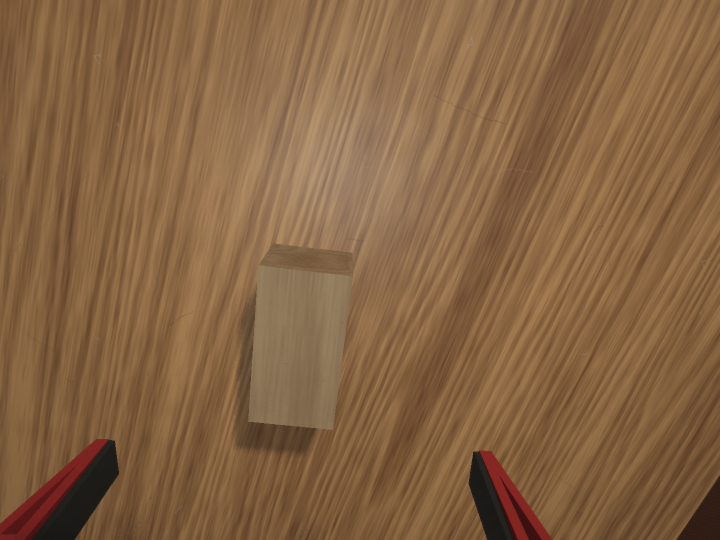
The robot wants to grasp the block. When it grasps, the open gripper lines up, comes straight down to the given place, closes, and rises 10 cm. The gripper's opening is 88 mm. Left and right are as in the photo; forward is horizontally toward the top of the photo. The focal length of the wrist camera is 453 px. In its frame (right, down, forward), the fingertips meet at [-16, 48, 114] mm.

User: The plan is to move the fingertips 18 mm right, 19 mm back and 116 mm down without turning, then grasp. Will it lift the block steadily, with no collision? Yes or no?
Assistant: No

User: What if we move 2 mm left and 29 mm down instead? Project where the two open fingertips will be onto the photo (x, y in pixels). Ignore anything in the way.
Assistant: [156, 391] and [440, 401]

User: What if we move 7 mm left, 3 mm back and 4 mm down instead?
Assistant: [99, 456] and [438, 466]

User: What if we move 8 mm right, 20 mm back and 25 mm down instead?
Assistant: [192, 454] and [471, 462]

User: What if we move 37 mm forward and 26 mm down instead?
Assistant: [142, 282] and [457, 295]

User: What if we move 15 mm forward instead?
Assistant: [107, 403] and [474, 416]

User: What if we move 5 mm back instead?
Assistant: [123, 474] and [470, 484]
